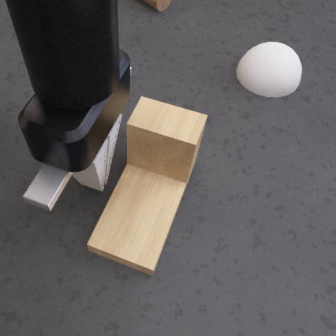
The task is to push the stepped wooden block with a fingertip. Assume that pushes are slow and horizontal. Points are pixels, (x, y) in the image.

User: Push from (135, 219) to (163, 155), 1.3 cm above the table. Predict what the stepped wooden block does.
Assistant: It slides along with almost no turn.
